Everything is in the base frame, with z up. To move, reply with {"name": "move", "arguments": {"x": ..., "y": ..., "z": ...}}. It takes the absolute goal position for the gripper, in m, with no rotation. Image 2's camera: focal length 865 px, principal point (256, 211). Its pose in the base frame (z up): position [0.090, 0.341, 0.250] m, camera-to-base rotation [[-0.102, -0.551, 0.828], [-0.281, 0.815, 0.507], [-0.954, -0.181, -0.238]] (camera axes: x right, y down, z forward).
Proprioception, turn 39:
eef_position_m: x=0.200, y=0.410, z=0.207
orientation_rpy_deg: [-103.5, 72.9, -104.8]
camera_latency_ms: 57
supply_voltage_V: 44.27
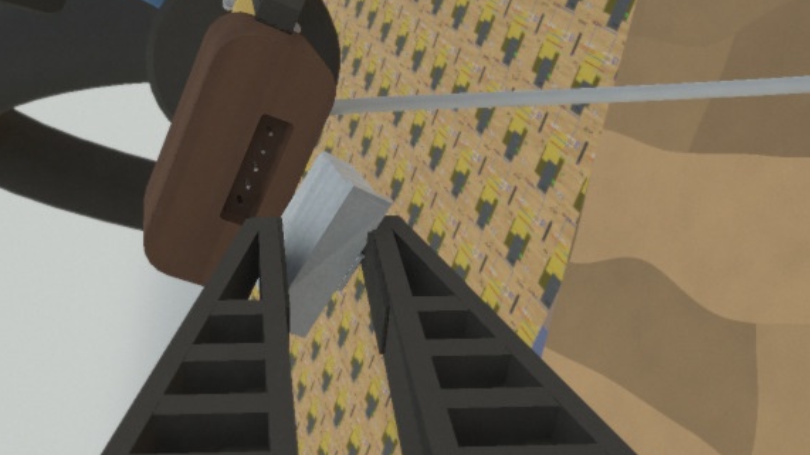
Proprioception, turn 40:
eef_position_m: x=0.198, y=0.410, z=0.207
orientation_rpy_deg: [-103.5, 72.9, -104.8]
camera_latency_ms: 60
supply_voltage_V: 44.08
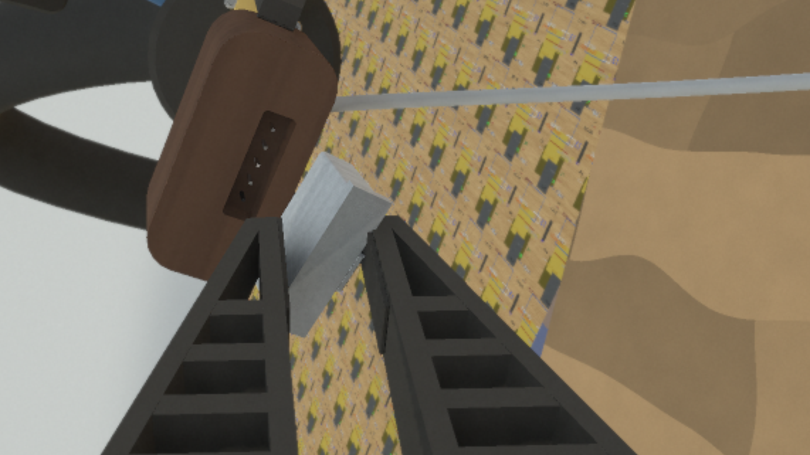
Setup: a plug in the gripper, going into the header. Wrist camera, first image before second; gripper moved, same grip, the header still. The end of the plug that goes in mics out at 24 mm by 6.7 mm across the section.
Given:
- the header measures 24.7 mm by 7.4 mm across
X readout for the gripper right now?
0.198

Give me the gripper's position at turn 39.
x=0.200, y=0.410, z=0.207
